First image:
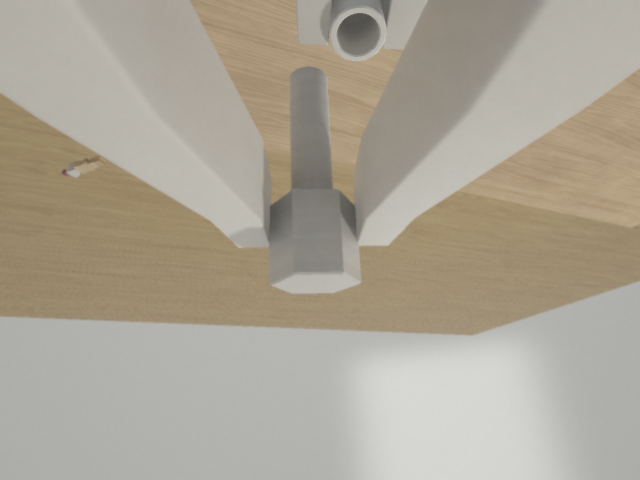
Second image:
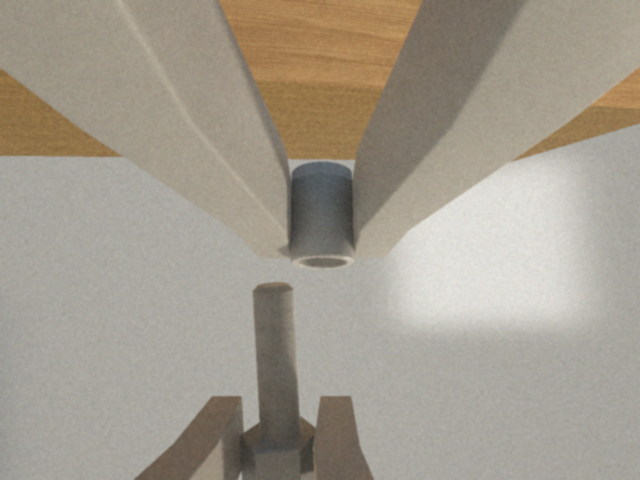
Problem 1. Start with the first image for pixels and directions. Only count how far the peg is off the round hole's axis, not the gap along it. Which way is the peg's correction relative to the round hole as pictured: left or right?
Right
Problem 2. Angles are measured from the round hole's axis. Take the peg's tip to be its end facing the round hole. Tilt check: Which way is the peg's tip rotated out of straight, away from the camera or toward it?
The tip is rotated 18° toward the camera.
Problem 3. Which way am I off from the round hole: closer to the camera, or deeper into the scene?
Deeper into the scene.
